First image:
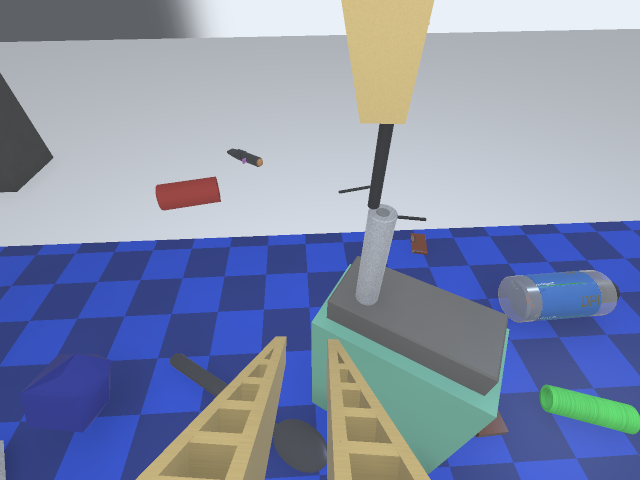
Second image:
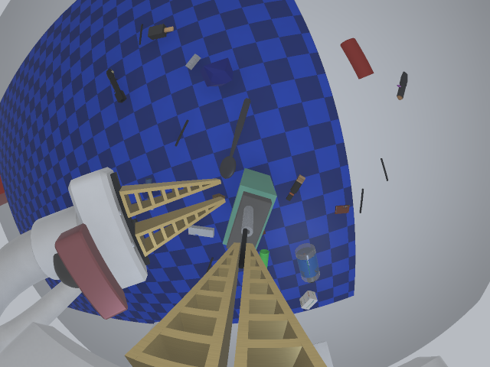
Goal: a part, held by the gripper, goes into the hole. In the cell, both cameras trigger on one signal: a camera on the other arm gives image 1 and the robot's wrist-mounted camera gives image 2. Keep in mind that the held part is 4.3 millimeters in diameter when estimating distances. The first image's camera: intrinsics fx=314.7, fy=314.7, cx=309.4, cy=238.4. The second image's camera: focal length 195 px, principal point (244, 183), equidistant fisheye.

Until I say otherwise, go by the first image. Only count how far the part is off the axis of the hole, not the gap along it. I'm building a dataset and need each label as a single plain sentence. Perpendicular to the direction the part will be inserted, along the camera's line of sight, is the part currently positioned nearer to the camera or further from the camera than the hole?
It is positioned nearer to the camera.

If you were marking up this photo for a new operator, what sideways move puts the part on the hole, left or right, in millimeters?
Right, 3.8 mm

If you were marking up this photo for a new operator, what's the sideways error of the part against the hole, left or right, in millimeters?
Left, 3.8 mm
